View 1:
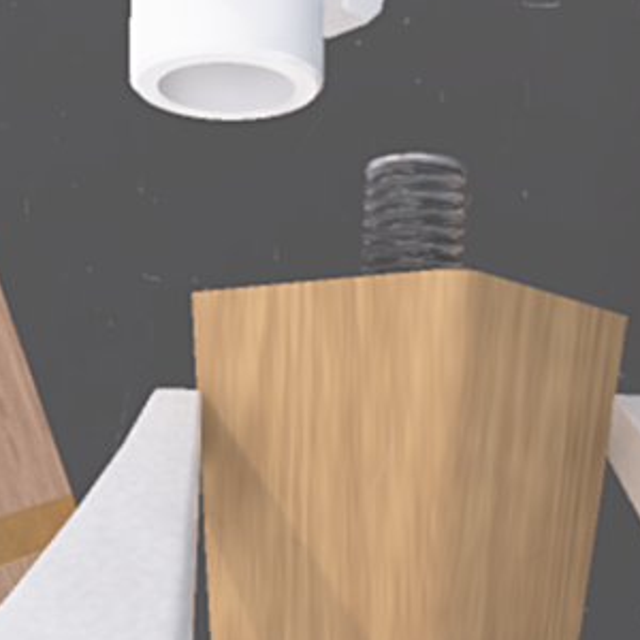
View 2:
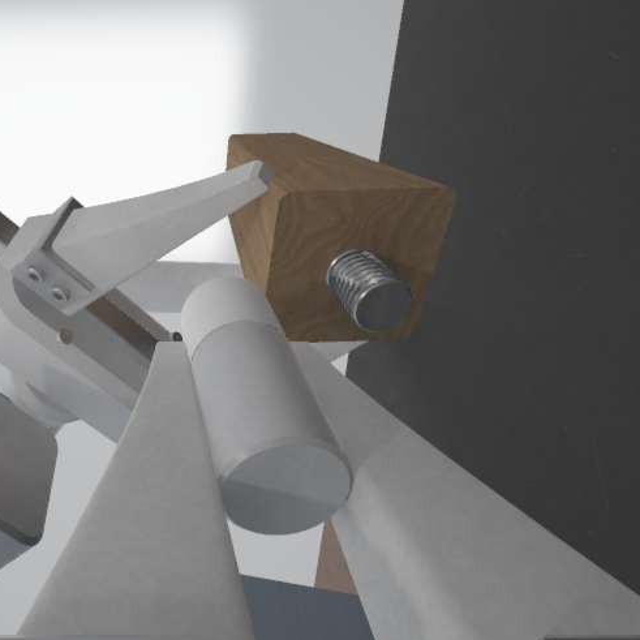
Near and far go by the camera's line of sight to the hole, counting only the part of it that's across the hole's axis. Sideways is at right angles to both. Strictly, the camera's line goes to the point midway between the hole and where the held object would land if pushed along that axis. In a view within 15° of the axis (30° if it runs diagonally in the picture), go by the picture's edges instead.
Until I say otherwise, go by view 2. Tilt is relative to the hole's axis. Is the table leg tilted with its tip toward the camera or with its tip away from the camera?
It's tilted 2° with its tip away from the camera.
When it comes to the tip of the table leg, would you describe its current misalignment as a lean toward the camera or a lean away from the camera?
Away
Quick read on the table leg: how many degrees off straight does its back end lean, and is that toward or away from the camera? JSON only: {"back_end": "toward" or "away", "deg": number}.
{"back_end": "toward", "deg": 2}
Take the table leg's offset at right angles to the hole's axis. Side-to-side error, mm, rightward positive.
22 mm
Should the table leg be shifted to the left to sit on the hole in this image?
Yes
